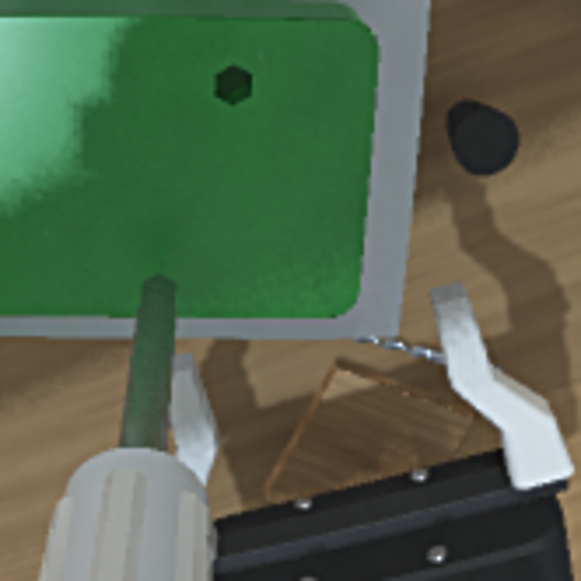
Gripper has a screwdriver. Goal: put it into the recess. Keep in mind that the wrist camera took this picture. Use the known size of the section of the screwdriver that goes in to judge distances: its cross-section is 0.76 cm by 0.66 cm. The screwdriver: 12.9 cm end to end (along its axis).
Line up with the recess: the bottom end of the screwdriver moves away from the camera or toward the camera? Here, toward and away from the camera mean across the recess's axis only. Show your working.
Tip at (159, 289), recess at (233, 85)
Gap along the axis ≈ 7.9 mm
Pushed straight in, it lands at (158, 273)
Its miss has a component of 177.0 px away from the camera
Scale that way ≈ 4.75 px/mm
Offset = 177.0 / 4.75 = 37.3 mm
=> Toward
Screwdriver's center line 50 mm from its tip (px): (144, 426)
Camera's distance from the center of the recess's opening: 22.1 cm
